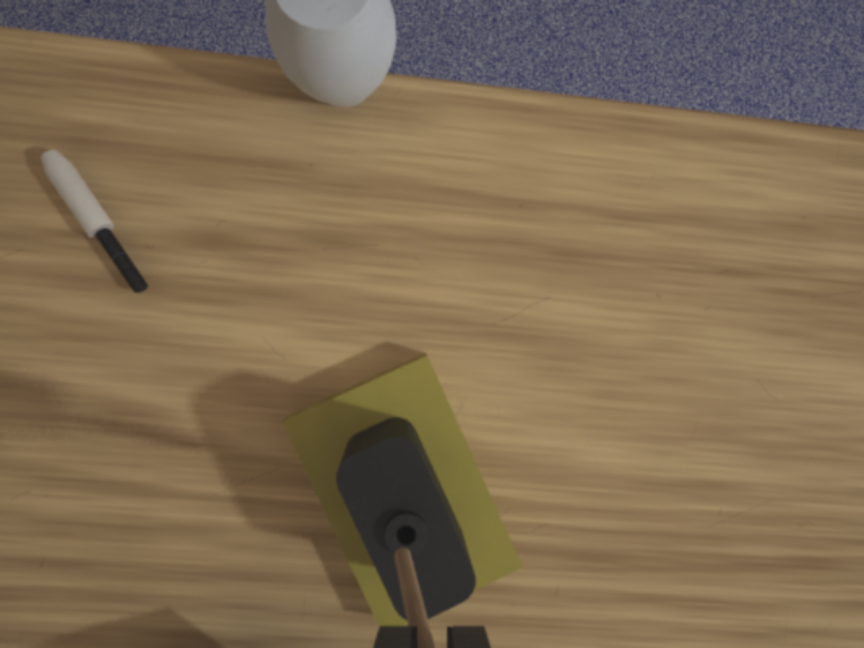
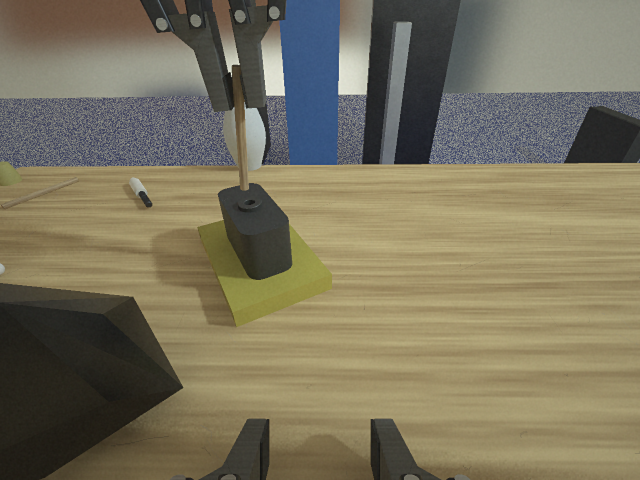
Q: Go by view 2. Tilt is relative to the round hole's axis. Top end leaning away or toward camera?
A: toward

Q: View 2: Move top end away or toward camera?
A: away

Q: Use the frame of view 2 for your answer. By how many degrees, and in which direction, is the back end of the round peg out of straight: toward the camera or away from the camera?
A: 3.9°, toward the camera

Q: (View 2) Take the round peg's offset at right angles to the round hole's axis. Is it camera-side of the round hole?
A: Yes.

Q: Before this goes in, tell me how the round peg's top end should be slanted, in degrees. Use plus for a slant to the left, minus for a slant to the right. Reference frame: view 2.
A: +5.3°

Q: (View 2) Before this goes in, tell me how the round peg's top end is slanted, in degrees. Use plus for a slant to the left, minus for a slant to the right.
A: -5.3°

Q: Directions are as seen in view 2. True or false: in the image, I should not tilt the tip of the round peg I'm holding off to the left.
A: True

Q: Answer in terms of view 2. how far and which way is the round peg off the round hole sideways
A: 2 mm left

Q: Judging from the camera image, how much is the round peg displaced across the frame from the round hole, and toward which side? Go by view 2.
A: 2 mm toward the left
